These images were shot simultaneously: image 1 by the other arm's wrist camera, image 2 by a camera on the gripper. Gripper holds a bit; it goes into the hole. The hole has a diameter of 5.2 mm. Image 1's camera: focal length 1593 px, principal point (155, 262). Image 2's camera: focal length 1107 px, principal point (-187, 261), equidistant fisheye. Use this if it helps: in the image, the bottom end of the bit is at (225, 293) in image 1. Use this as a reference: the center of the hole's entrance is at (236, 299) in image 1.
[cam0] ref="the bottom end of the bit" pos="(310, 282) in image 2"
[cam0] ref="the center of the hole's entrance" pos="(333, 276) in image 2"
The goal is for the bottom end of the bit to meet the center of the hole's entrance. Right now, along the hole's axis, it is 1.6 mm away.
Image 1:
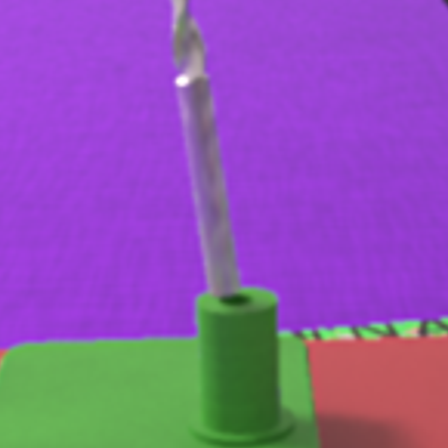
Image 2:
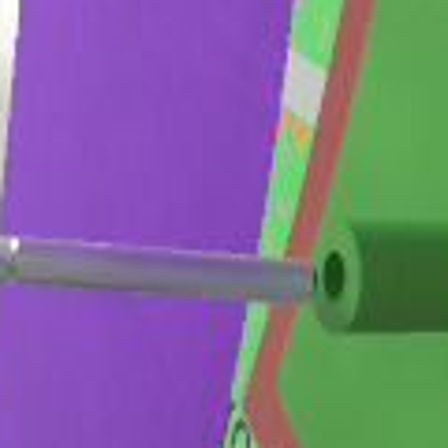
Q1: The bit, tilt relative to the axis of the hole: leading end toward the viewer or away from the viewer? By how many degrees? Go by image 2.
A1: toward, 4.4°
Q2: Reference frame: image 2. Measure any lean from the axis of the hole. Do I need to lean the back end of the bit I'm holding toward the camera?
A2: Yes.
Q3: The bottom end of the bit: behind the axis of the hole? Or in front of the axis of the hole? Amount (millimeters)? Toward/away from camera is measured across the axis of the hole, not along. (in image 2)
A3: behind, 2.3 mm
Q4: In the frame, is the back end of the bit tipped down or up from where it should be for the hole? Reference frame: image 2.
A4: up
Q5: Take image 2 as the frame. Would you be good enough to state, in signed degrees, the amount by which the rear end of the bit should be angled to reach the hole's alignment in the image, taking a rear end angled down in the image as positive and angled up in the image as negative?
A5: +4.4°
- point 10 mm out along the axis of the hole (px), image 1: (234, 233)
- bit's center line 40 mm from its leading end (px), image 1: (183, 18)
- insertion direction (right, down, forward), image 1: [0.05, 0.95, 0.30]
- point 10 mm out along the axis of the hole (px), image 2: (245, 276)
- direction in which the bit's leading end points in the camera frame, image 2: [0.99, 0.08, -0.08]
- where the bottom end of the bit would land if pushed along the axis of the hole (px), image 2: (324, 282)
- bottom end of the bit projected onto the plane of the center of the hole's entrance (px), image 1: (226, 304)
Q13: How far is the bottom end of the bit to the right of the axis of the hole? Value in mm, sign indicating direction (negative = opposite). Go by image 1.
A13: -1.6
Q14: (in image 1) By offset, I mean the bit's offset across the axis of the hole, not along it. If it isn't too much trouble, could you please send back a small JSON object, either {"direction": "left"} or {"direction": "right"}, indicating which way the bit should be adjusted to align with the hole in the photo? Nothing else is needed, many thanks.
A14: {"direction": "right"}
